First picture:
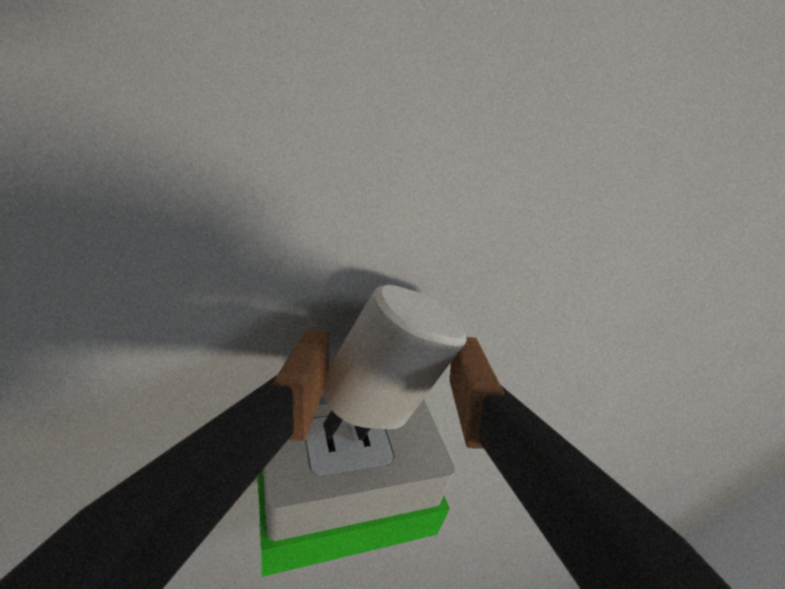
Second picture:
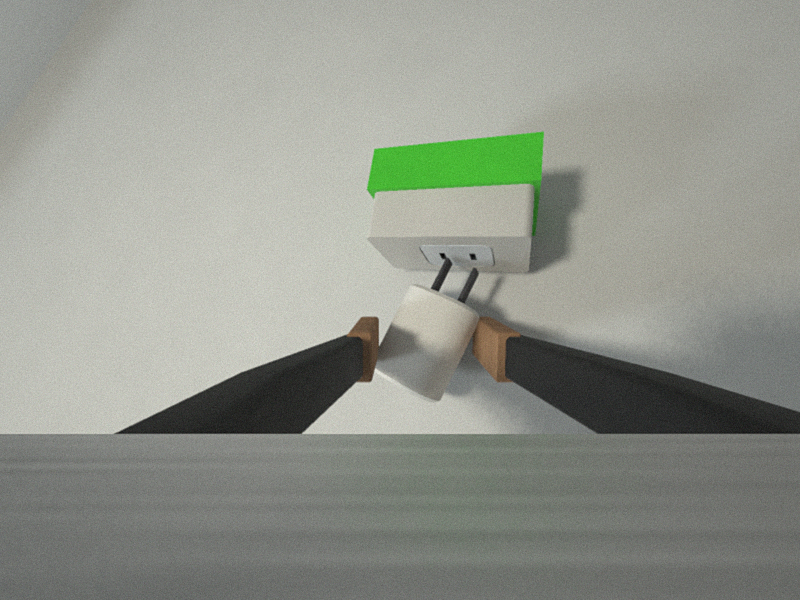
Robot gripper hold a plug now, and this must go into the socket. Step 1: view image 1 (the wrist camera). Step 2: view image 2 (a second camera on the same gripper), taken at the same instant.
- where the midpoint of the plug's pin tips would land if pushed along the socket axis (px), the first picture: (341, 438)
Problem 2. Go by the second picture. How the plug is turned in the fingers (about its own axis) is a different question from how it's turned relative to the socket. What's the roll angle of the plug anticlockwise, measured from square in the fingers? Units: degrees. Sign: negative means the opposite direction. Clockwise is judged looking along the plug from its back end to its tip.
24
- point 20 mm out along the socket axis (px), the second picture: (452, 301)
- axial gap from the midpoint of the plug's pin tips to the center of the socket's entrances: 3.4 mm
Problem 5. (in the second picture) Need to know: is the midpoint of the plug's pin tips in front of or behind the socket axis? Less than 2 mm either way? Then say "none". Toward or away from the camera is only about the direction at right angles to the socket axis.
none
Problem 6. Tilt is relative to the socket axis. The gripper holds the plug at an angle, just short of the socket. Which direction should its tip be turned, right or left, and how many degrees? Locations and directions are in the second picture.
Left, 20 degrees
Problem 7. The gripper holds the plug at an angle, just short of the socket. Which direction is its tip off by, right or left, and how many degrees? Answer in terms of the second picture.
Right, 20 degrees
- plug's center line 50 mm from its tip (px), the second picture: (409, 371)
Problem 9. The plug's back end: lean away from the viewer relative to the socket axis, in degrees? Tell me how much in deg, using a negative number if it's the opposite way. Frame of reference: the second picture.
5
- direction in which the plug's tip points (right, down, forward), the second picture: [0.45, -0.89, 0.07]
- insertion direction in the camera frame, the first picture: [-0.18, 0.81, 0.56]
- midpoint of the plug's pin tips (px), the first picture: (342, 433)
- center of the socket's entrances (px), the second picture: (457, 256)
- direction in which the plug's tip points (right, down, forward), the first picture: [-0.49, 0.78, 0.40]
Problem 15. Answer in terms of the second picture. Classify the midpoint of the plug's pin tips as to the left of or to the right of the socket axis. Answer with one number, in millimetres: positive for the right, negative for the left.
2.5
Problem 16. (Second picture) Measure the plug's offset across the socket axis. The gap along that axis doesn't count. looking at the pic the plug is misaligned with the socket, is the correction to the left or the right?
to the left
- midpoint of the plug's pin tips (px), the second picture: (462, 265)
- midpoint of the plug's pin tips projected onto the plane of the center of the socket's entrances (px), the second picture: (463, 257)
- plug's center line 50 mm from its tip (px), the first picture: (414, 325)
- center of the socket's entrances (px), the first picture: (348, 440)
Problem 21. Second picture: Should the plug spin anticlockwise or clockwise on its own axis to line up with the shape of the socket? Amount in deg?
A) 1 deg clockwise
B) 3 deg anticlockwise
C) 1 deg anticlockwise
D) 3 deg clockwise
D
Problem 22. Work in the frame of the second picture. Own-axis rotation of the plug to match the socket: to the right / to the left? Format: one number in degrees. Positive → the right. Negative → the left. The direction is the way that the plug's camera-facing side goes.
3
